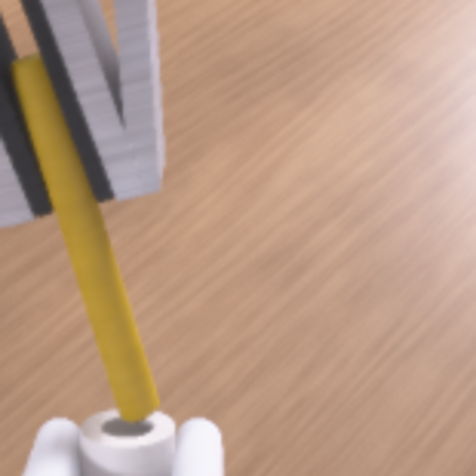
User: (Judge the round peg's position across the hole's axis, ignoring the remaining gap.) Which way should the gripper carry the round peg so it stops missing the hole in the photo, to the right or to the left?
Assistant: It should carry it to the left.

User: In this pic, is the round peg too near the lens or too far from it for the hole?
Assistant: Too far

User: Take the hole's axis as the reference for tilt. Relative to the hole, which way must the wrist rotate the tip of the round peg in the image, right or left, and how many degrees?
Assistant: Left, 17 degrees

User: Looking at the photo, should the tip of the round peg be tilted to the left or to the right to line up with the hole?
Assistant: To the left.

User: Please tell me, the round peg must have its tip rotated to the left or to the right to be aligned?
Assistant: To the left.

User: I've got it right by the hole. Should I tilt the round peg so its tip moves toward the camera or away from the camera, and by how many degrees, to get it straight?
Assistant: Tip toward the camera, 13°

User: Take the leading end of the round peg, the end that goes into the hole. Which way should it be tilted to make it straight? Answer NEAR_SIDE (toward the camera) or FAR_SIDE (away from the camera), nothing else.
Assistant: NEAR_SIDE

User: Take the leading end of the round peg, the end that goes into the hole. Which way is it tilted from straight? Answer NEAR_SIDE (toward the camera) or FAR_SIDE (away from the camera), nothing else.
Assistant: FAR_SIDE
